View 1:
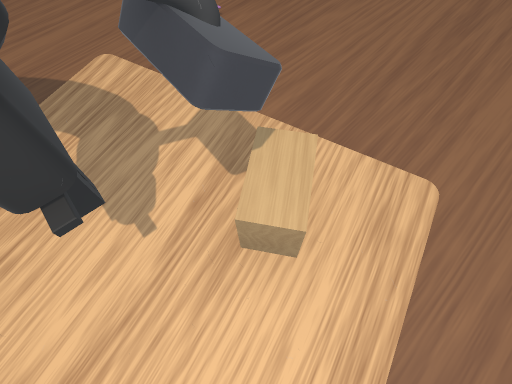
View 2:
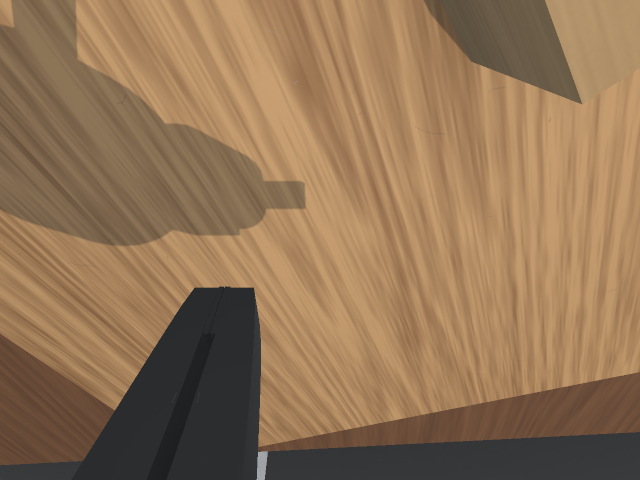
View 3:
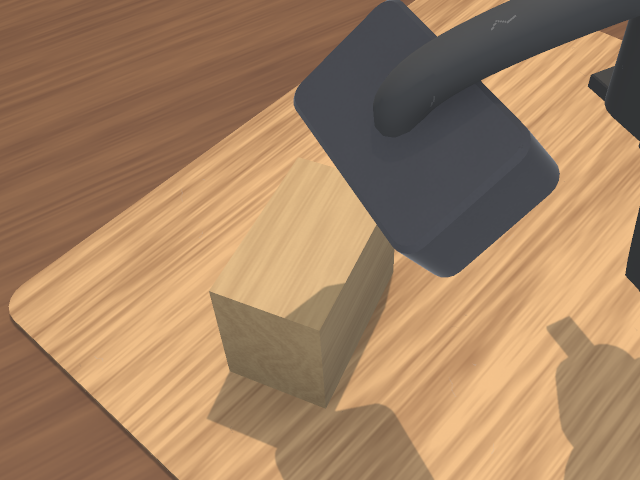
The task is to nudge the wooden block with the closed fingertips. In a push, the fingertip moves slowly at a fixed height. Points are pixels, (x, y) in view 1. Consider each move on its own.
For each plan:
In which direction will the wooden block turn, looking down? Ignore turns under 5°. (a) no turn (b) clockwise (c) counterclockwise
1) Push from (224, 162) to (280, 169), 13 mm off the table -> b
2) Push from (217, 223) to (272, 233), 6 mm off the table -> c
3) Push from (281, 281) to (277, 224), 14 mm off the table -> a
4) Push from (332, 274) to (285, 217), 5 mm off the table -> b
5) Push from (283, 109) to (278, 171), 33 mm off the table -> a
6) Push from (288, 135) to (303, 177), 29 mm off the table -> b
